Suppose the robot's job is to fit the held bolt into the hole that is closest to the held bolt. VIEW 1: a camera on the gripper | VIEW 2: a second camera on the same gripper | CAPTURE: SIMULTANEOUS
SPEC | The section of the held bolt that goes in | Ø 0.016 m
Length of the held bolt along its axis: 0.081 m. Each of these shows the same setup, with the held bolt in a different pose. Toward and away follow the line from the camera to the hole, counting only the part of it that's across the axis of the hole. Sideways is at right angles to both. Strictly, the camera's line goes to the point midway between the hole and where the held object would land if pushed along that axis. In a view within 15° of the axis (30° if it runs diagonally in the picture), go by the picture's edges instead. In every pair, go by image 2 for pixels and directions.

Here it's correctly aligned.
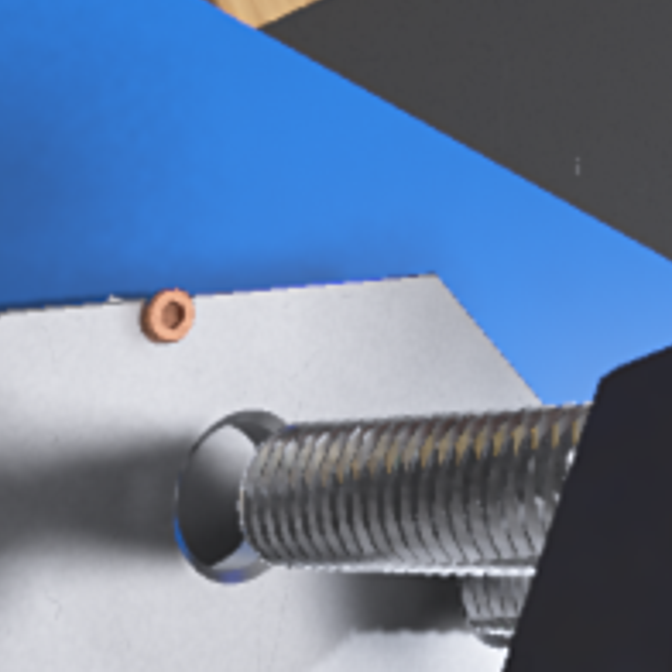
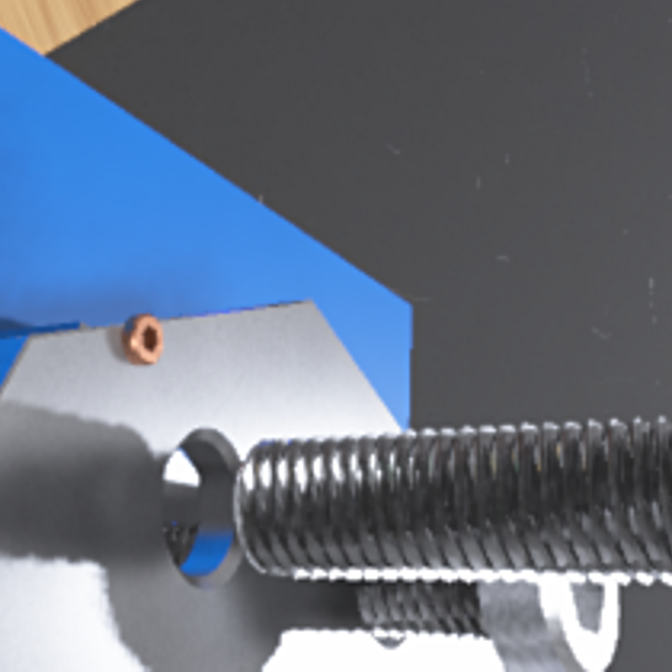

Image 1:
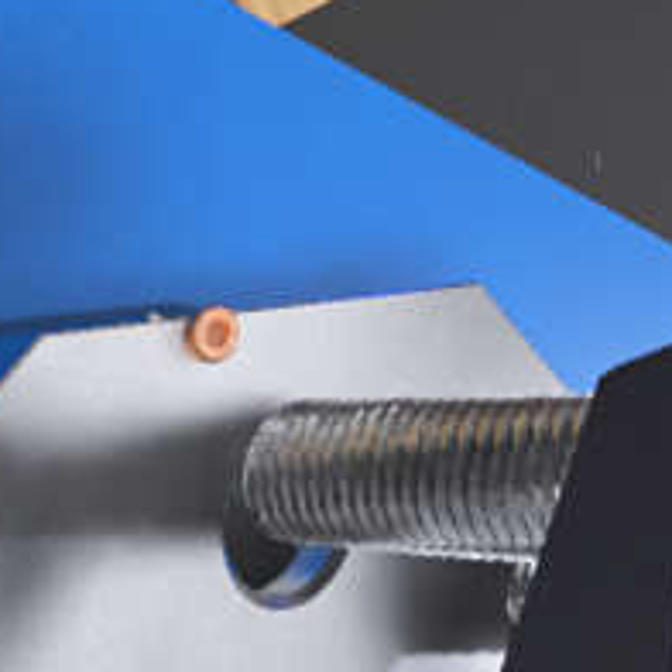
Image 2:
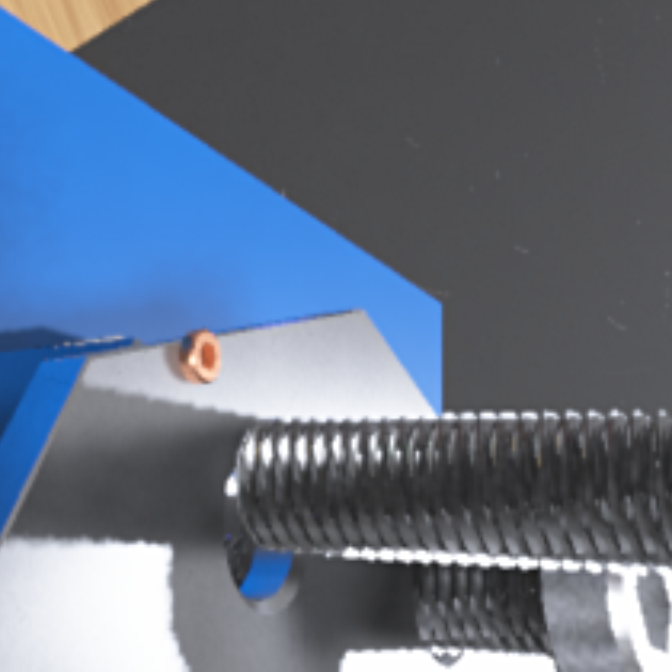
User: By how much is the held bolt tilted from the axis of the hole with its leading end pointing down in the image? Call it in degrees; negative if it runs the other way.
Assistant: -2

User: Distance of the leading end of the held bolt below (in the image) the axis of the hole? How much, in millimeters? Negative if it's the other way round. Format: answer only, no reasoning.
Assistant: -5.2

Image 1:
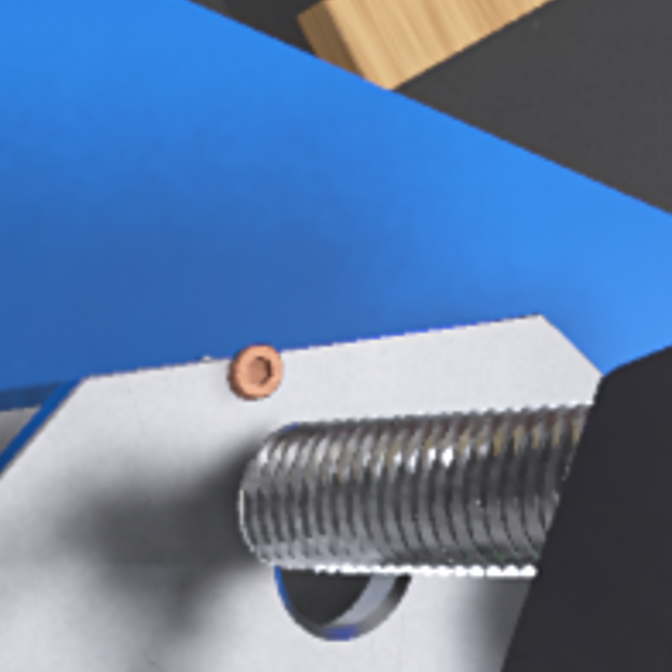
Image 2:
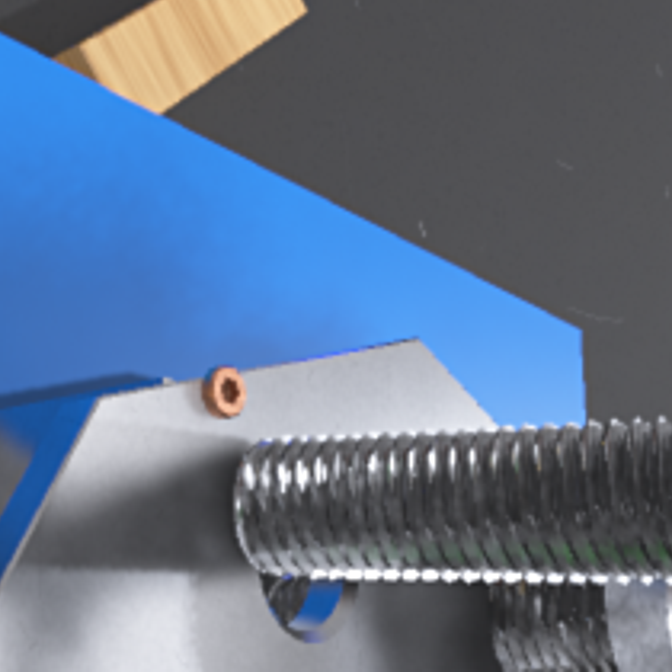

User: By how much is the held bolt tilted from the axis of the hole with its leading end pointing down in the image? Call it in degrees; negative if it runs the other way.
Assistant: -3

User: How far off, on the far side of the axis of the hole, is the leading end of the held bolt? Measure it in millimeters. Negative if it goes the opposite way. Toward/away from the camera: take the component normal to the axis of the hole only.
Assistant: -8.6

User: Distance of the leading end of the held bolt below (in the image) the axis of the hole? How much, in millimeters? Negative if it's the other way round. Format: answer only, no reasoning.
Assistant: -6.3

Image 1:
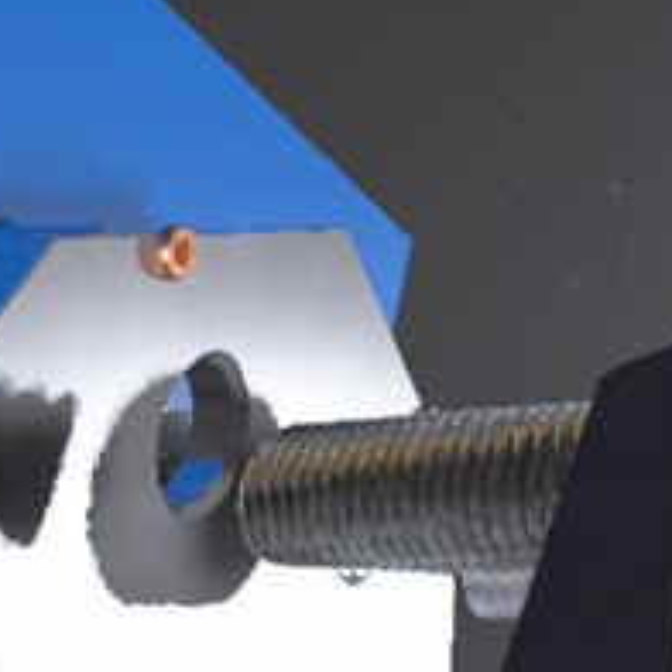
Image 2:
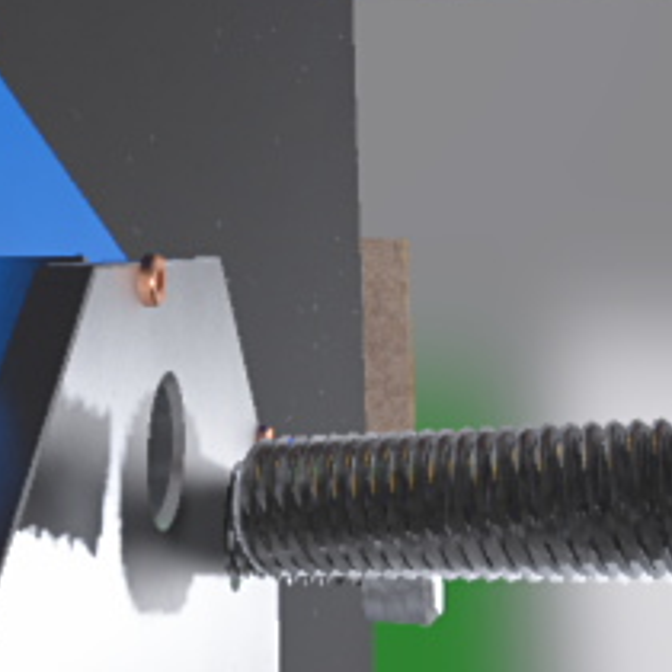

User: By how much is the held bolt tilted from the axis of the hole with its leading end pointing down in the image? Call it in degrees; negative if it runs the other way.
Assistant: 3

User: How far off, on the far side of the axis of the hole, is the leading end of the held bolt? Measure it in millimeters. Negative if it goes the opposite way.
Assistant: -1.3

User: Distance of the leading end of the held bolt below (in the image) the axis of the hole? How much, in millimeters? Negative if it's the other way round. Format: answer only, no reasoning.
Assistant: 6.3

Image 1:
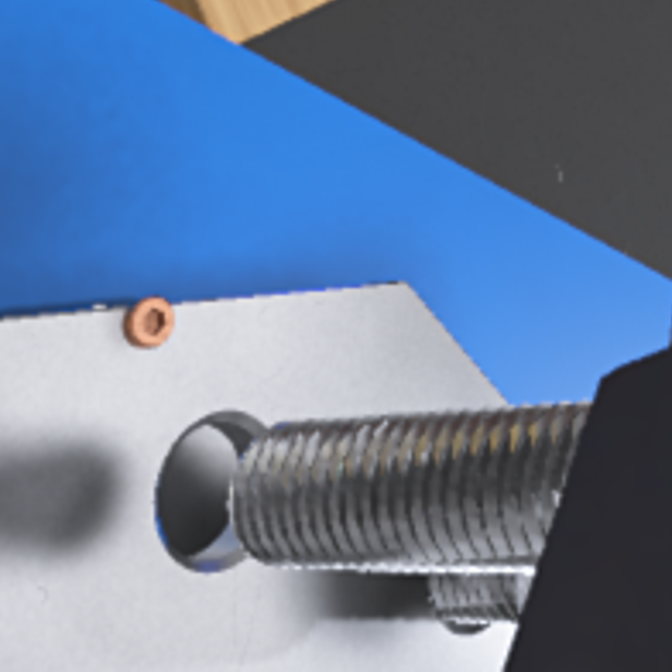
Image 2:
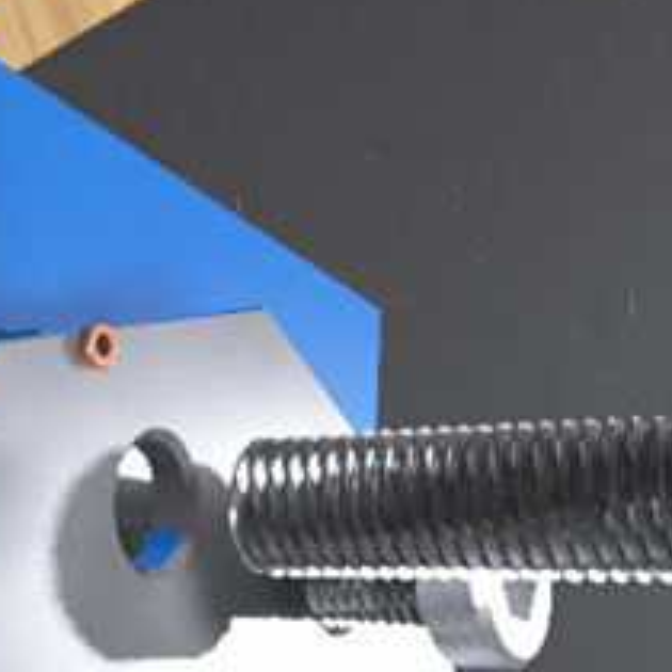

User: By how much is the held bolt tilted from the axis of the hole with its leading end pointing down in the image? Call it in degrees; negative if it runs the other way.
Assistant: 0

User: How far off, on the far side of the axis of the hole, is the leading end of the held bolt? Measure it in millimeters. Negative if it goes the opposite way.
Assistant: -6.9

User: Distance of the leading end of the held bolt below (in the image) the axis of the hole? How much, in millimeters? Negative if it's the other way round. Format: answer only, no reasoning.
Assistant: 0.5

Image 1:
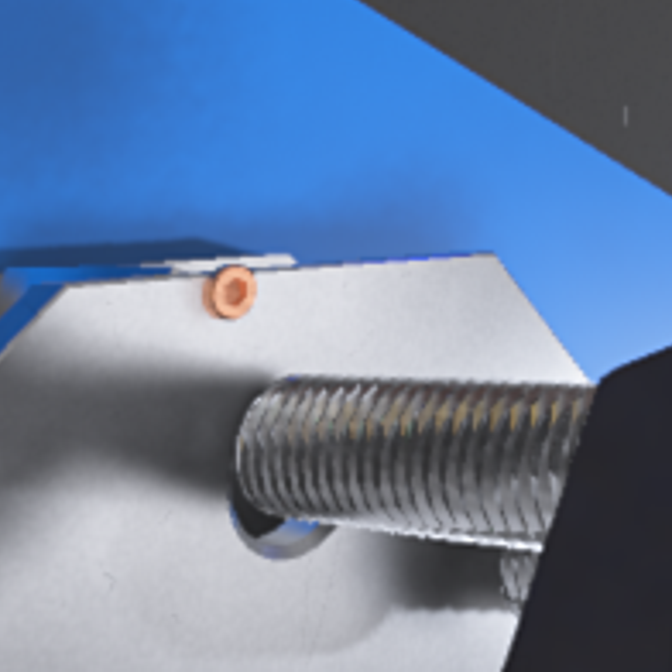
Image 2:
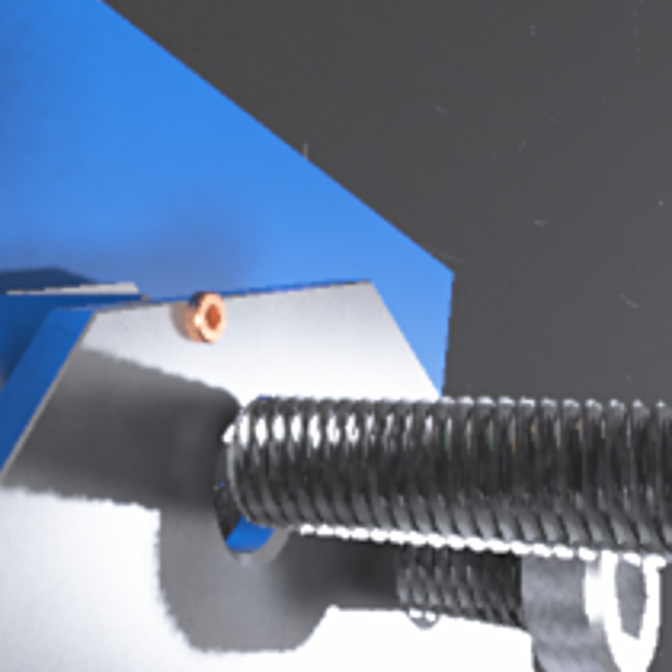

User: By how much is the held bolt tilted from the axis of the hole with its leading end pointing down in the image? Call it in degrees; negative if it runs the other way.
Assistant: 1

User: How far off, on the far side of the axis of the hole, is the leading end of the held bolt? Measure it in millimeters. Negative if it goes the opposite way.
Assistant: -4.0

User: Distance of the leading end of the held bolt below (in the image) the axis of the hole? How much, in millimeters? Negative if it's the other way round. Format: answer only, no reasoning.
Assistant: -3.1
